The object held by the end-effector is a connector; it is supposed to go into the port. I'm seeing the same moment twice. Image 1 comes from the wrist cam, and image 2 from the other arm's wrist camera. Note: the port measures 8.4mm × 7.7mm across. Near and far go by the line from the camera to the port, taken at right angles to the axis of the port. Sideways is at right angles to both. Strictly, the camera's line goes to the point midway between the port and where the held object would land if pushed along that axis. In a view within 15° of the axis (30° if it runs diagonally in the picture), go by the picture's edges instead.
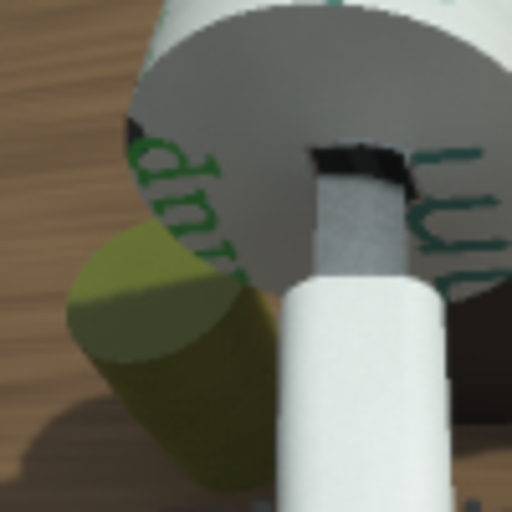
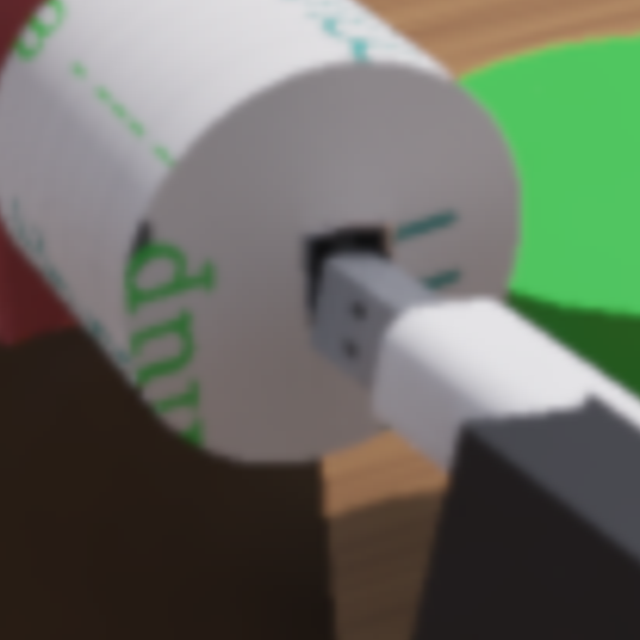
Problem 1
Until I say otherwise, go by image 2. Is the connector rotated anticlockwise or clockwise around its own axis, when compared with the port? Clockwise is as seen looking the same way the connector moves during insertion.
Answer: clockwise

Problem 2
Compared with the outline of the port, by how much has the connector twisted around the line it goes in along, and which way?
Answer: Clockwise, 16°.

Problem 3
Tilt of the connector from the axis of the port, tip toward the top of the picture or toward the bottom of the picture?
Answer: down

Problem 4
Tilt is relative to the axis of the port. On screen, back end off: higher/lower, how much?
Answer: Higher, 5°

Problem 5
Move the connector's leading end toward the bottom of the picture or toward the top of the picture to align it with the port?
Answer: up

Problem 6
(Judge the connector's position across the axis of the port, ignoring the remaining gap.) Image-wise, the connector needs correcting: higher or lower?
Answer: Higher

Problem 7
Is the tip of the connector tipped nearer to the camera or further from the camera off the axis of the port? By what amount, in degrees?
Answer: nearer, 6°

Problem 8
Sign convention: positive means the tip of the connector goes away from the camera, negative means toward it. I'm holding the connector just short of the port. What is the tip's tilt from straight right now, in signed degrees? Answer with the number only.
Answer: -6
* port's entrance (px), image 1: (367, 178)
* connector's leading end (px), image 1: (359, 206)
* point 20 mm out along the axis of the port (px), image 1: (333, 363)
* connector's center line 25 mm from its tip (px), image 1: (363, 448)
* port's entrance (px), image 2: (349, 268)
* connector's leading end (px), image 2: (350, 296)
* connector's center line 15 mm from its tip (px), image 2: (458, 376)
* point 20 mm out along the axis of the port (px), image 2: (466, 378)
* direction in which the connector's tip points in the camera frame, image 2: [-0.54, -0.32, 0.78]
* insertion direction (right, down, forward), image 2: [-0.42, -0.32, 0.85]
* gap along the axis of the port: 1.6 mm
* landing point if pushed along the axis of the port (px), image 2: (341, 288)
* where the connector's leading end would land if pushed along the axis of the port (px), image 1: (362, 192)
